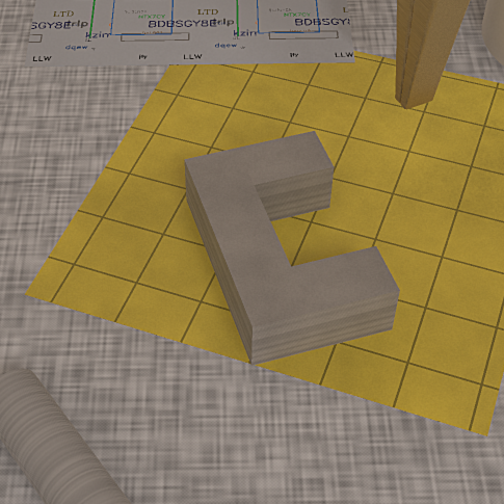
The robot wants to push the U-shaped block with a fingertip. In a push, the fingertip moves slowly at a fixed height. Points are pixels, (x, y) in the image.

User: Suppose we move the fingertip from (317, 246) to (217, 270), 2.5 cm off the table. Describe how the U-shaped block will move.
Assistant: It slides, and turns clockwise by about 30° (seen from above).
